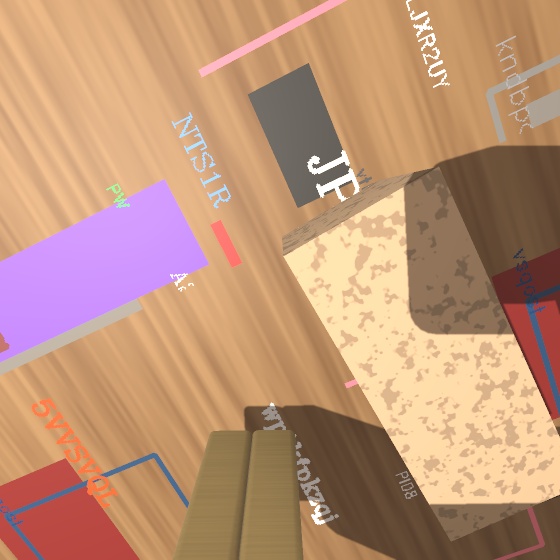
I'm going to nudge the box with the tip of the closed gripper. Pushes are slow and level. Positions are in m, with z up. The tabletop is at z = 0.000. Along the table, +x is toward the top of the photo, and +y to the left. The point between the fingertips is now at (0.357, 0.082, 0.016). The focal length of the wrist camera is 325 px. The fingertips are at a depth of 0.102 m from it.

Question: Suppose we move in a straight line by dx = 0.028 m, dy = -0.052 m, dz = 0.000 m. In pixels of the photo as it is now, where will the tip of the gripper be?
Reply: (426, 362)

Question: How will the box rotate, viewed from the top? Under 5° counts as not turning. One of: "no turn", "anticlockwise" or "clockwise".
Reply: anticlockwise

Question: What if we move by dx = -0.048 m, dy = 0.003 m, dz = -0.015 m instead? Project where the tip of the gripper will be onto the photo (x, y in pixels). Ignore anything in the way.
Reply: (250, 520)

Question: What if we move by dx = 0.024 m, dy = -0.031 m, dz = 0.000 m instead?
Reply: (354, 374)
